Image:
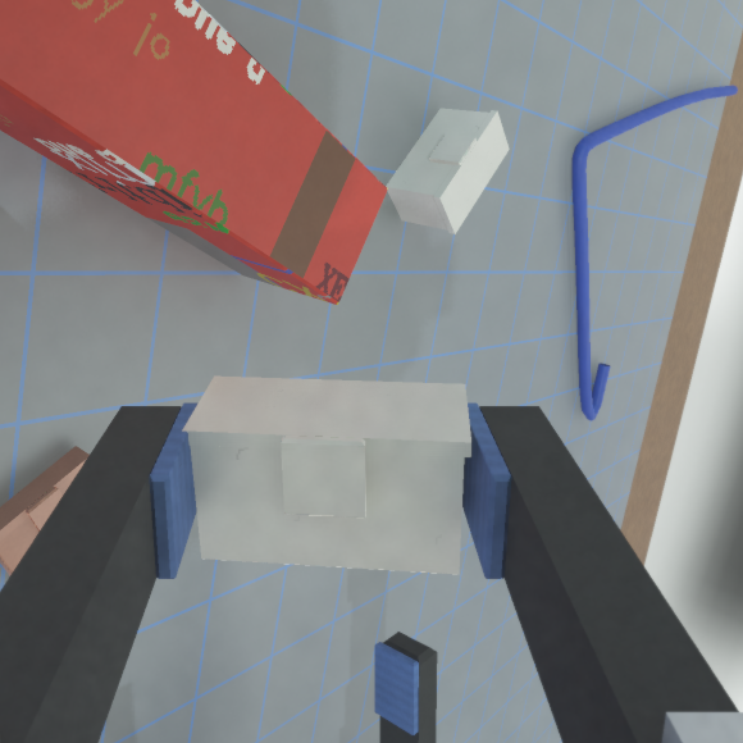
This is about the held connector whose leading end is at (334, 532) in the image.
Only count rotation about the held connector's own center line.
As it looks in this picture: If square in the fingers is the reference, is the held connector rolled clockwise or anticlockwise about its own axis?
Clockwise
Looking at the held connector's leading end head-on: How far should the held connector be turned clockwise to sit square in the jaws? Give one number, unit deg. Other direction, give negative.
+7
